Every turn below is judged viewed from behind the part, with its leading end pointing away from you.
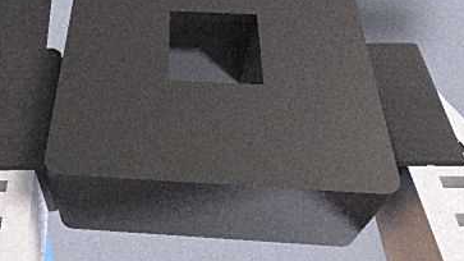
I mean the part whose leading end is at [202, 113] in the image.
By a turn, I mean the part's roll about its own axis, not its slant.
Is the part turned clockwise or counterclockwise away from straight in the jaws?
clockwise
